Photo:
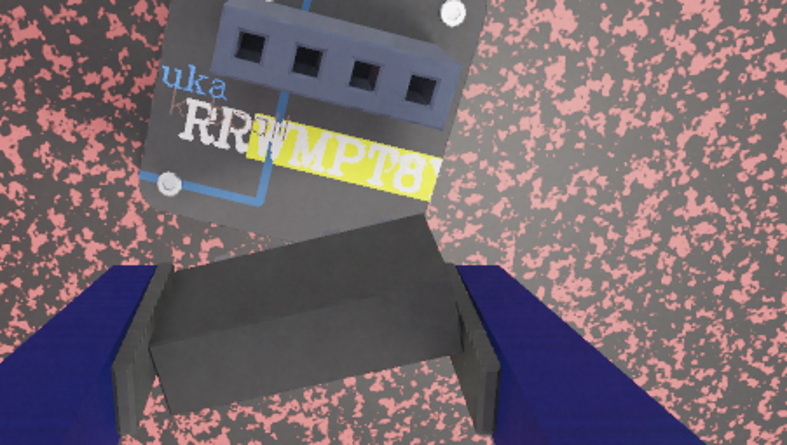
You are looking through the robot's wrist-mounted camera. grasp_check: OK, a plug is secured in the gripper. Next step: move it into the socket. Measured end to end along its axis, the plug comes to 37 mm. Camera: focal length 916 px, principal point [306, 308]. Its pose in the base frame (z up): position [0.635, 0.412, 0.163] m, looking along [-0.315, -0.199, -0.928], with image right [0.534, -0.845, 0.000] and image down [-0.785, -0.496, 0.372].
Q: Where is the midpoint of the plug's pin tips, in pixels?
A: [306, 243]

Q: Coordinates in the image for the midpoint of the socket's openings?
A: [336, 69]

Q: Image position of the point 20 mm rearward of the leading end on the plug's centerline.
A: [306, 293]

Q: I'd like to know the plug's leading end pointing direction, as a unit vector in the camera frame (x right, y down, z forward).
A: [0.00, -0.37, 0.93]

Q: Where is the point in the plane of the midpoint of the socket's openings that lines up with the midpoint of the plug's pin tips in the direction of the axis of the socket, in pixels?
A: [306, 241]

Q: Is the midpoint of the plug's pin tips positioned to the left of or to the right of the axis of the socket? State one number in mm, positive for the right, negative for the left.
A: -4.1

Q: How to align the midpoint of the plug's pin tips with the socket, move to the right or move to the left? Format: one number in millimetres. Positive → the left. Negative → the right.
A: -4.1

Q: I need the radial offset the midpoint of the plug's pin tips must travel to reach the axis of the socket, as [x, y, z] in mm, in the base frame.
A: [22.7, 9.6, 0.0]

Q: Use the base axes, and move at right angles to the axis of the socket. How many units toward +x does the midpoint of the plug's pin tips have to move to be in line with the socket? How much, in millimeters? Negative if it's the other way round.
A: 22.7

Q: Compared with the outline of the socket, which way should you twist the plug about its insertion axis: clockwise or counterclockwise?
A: Twist it clockwise.

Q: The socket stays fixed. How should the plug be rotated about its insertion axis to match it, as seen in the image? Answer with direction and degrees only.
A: clockwise 28 degrees

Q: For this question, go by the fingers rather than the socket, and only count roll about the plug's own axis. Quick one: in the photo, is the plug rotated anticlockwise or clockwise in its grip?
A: It's rotated anticlockwise in its grip.

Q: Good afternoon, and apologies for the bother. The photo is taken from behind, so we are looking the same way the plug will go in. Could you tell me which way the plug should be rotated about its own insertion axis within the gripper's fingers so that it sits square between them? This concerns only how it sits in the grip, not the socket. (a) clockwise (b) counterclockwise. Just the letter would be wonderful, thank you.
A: a

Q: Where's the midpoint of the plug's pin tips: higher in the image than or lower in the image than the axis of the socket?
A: lower

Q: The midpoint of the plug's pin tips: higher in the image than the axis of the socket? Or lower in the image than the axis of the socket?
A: lower

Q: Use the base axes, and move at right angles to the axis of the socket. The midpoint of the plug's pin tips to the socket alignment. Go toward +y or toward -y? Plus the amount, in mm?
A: 9.6 mm +y

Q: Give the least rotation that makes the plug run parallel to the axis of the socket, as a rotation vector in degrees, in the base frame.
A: [0, 0, 0]

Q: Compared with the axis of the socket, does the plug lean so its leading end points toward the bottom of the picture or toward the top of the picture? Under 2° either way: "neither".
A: neither

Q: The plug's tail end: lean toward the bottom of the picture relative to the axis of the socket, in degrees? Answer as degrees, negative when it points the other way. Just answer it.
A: 0
